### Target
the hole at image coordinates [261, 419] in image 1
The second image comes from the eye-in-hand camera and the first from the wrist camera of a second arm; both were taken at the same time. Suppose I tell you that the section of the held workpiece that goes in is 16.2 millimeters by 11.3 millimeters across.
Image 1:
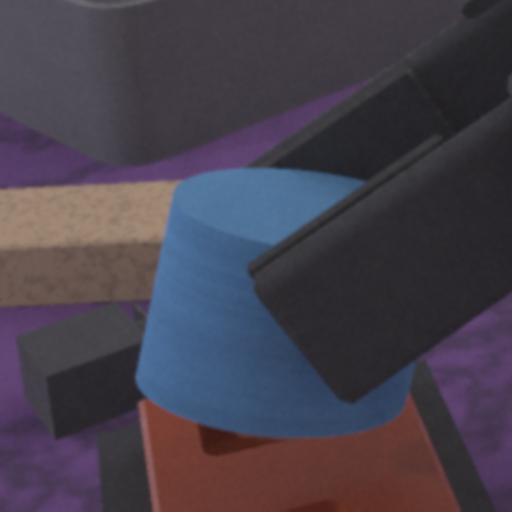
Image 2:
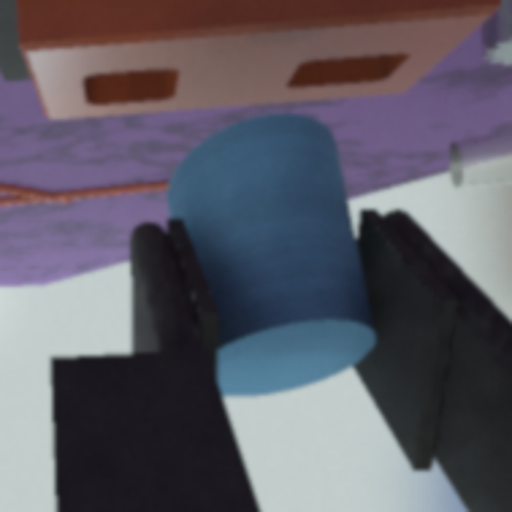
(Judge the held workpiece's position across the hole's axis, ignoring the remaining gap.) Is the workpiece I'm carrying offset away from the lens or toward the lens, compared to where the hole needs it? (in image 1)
It's offset toward the lens.

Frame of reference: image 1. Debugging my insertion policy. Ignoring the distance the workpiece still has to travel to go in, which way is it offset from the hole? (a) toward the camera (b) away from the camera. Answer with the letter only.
a

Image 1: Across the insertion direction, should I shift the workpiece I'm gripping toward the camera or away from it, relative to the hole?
I should shift it away from the camera.

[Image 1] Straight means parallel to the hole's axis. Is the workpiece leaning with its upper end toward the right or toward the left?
Its upper end is leaning toward the right.

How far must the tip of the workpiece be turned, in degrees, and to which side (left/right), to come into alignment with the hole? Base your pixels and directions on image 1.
16.6 degrees, right

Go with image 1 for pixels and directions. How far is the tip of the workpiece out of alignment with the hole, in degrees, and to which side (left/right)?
16.6 degrees, left

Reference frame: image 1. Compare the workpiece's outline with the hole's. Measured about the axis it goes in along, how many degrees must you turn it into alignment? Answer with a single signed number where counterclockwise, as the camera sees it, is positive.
+4.1 degrees

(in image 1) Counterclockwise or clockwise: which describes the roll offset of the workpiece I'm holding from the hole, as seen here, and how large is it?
Clockwise, 4.1°.

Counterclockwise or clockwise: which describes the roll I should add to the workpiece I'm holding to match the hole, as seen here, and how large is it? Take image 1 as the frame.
Counterclockwise, 4.1°.
